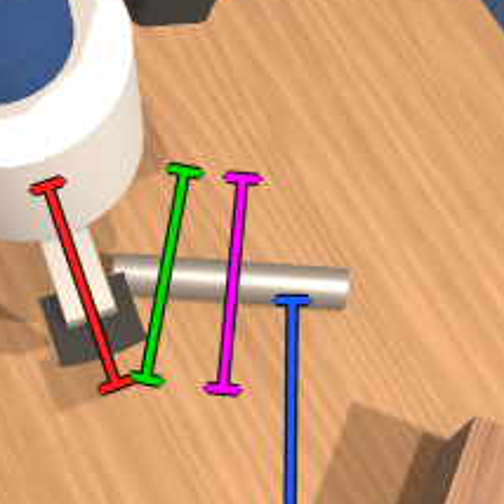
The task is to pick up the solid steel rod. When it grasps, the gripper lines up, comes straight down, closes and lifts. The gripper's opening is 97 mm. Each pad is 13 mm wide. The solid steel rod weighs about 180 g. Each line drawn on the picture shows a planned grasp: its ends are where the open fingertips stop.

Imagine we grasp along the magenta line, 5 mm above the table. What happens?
It's held firmly, and lifts cleanly.
